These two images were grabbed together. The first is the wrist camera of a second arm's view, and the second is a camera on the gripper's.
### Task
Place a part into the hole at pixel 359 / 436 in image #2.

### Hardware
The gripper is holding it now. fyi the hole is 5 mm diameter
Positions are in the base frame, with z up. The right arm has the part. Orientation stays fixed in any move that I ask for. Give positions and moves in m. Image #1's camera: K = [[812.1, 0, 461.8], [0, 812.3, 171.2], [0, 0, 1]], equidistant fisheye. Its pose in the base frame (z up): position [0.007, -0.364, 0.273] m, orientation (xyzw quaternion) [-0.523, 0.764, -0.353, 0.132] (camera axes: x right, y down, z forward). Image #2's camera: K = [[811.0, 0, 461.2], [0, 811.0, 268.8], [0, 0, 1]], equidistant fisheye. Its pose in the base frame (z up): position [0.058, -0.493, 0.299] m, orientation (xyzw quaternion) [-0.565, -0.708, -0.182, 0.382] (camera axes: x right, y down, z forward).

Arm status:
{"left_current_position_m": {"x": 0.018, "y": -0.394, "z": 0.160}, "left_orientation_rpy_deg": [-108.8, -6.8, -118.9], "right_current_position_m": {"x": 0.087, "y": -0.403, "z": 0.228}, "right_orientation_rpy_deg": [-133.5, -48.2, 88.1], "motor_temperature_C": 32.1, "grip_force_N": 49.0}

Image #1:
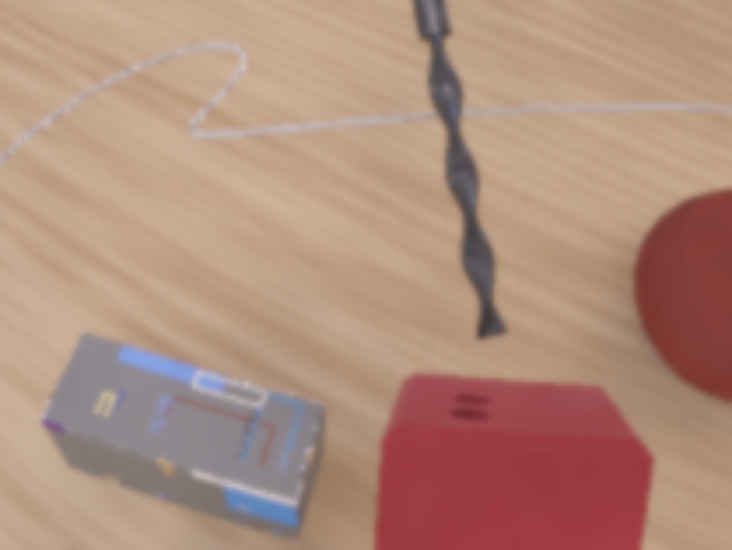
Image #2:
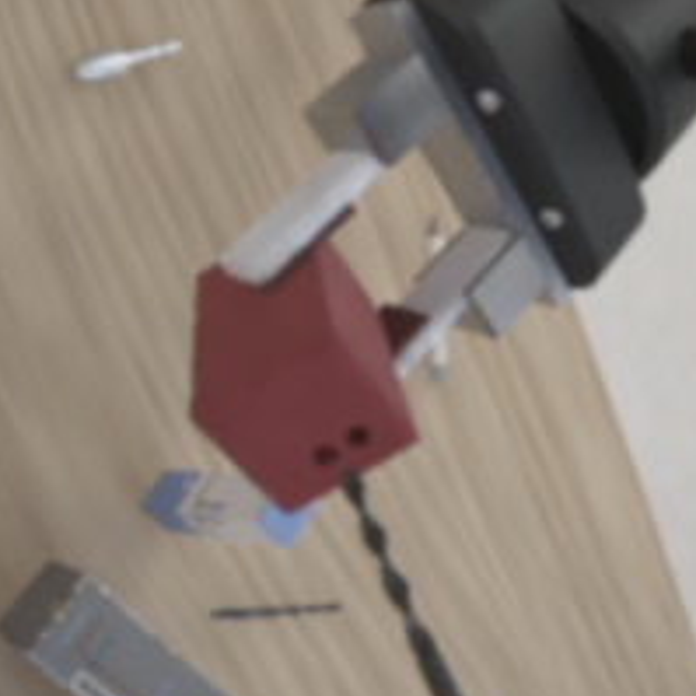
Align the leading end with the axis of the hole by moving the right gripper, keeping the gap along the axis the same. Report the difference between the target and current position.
{"x": -0.001, "y": 0.003, "z": 0.002}

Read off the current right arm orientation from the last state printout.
[-133.5, -48.2, 88.1]
